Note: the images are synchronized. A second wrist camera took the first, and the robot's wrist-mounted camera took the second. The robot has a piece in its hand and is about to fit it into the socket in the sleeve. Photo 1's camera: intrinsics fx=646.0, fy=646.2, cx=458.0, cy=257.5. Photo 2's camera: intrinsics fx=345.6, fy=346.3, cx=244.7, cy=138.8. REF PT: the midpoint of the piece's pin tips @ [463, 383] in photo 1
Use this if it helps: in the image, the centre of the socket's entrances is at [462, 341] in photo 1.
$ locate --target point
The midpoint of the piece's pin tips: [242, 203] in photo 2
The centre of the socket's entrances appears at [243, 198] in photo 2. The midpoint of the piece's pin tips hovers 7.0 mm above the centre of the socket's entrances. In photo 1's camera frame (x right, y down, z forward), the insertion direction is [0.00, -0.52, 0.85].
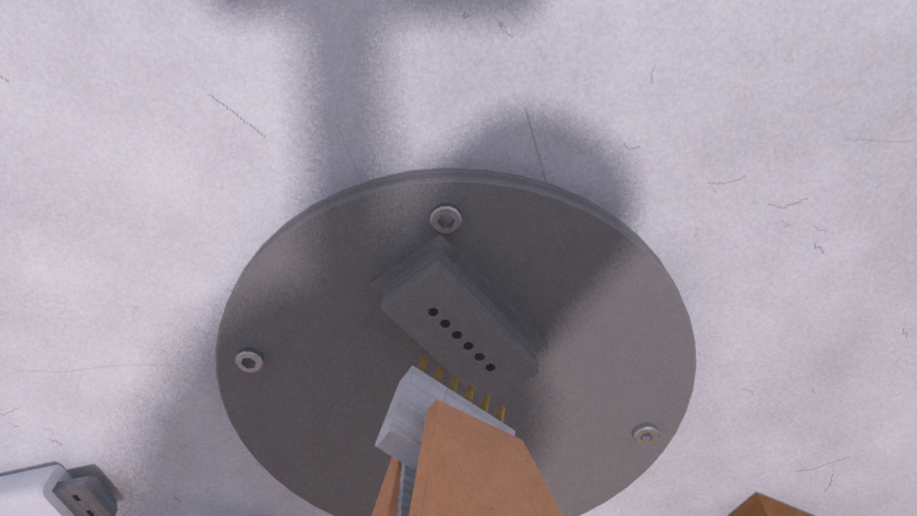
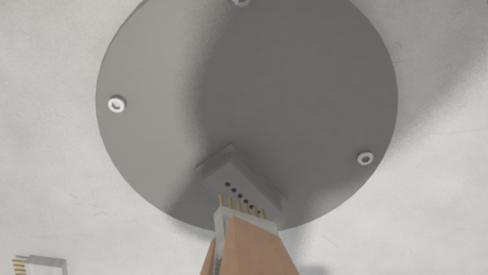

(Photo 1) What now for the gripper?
Swing the piece's tail end 8° to the right and 6° further from the camera, pivoting on its leading end. Twist it 18° clockwise, as seen from its tail end. Move the piece 4.3 mm nearer to the camera. Then push it straight in.
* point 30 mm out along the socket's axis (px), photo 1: [463, 465]
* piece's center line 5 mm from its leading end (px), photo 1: [459, 399]
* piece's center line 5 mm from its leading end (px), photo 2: [244, 214]
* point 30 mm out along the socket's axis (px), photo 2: [242, 267]
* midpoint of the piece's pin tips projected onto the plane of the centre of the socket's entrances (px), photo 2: [242, 189]
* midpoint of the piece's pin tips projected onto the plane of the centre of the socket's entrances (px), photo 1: [462, 358]
